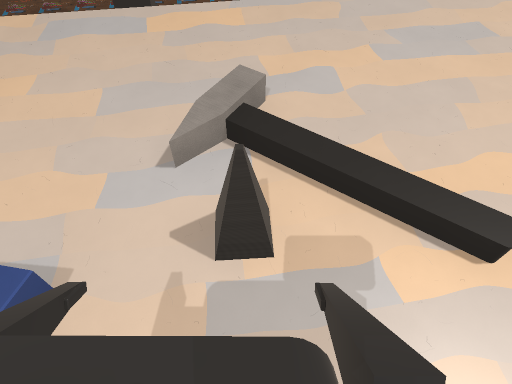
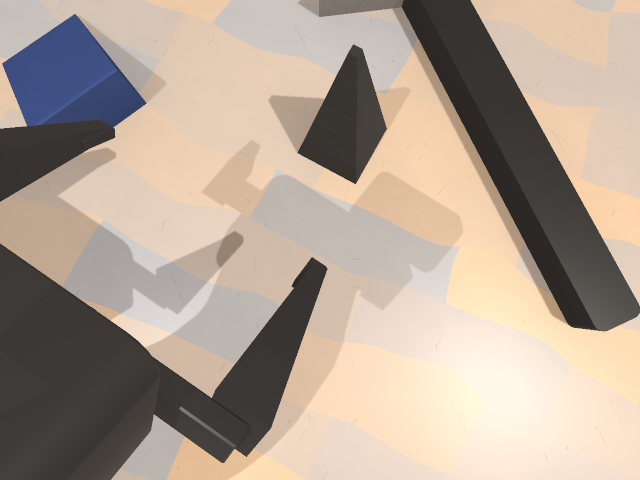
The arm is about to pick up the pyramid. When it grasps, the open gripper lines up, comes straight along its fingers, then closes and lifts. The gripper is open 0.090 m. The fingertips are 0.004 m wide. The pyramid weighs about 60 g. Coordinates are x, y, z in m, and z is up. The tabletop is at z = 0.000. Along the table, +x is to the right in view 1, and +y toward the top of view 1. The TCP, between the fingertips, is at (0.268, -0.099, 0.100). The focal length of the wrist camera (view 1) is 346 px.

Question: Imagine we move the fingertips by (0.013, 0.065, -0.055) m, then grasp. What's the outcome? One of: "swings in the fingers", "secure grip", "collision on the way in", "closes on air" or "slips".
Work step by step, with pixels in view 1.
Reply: Open fingertips: (171, 222) and (312, 223)
Their height above the table: 0.045 m
Way in: clear.
Between the pads: nothing. They close 0.005 m short of it.
Answer: closes on air
